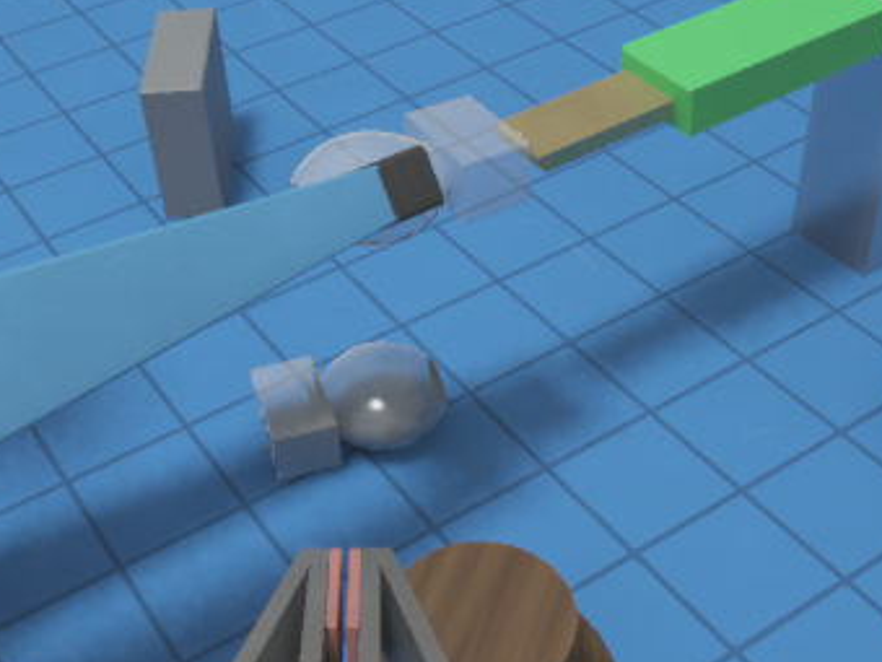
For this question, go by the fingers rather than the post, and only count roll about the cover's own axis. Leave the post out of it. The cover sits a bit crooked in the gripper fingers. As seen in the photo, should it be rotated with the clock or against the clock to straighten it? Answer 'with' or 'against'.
against
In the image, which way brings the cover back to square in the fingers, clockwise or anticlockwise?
anticlockwise
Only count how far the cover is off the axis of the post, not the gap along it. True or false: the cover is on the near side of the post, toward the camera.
True
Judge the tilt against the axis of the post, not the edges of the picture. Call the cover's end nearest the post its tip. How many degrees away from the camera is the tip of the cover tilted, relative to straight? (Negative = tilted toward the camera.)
-4°
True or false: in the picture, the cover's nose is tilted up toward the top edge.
False
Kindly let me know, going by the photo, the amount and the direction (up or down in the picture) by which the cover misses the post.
Up, 1.5 mm
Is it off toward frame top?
Yes
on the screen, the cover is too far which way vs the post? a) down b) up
b
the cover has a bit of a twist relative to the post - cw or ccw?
ccw
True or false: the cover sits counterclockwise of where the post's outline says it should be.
True.
